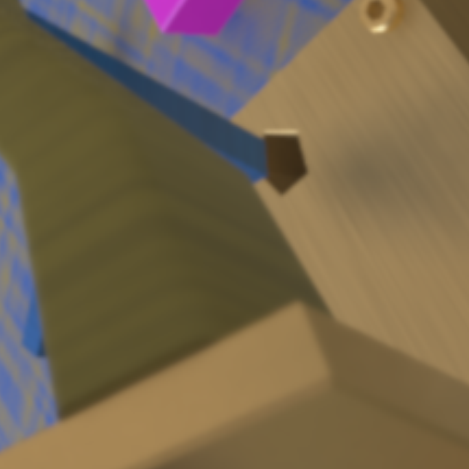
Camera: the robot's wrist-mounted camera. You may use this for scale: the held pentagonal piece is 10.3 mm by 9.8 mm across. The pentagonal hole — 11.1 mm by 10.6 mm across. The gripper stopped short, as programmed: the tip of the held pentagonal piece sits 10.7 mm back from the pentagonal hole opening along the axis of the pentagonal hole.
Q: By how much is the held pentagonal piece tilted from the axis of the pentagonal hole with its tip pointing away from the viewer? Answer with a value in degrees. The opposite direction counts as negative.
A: 6
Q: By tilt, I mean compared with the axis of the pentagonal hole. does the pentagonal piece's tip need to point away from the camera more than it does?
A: no
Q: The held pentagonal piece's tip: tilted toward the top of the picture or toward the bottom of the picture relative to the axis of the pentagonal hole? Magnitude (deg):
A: 15° down
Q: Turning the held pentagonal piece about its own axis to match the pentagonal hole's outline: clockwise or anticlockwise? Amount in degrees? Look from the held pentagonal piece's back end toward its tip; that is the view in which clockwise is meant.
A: 1° anticlockwise
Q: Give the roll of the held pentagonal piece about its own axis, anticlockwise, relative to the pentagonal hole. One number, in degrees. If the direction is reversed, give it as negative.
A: -1
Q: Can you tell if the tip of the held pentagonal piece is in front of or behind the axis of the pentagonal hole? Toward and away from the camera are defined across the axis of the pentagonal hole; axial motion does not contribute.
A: in front
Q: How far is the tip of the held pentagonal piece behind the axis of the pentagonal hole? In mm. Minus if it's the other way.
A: -2.9
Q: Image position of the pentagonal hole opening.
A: [280, 160]
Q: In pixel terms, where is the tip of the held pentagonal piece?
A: [241, 163]
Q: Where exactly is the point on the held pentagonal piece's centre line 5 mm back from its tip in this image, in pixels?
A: [221, 152]
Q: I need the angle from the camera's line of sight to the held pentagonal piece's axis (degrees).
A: 42
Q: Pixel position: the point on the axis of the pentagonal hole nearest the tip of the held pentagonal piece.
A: [229, 153]
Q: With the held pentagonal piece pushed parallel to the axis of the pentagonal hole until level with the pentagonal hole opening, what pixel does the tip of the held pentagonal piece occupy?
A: [293, 170]
